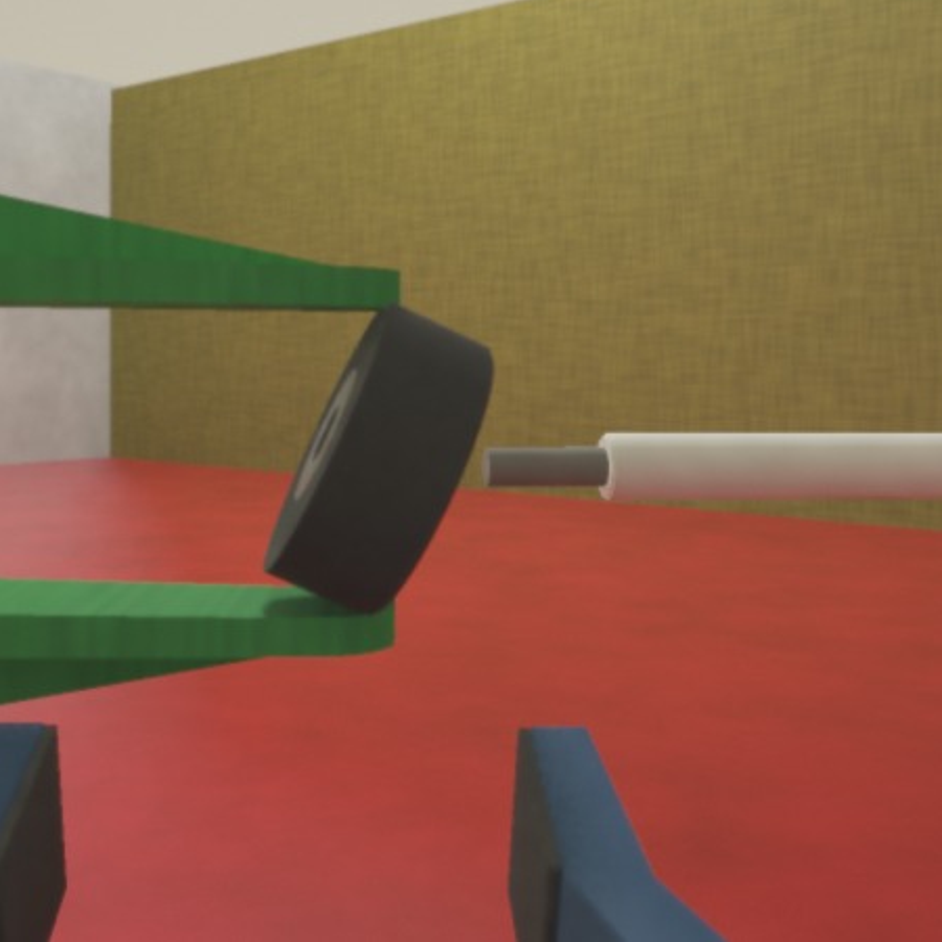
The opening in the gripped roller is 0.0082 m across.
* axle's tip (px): x=486, y=467
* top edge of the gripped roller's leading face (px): x=486, y=349
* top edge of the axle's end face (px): x=485, y=447
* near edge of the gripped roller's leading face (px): x=459, y=486
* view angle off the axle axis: 80 degrees
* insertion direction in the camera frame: [0.99, 0.00, 0.11]
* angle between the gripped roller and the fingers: 25 degrees
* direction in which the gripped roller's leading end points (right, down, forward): [0.90, 0.42, 0.12]
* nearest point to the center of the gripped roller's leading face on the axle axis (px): x=391, y=467
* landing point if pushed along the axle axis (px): x=552, y=480
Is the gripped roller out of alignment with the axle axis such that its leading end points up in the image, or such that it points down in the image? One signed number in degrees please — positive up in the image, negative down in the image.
-24
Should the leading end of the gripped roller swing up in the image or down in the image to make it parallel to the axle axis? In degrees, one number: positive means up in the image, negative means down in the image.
24
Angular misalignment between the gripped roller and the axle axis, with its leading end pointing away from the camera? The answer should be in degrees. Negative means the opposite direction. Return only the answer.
4
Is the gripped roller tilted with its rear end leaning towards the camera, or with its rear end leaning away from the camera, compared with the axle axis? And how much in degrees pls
4 degrees towards
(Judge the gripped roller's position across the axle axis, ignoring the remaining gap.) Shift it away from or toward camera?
Away
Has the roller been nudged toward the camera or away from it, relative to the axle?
Toward it
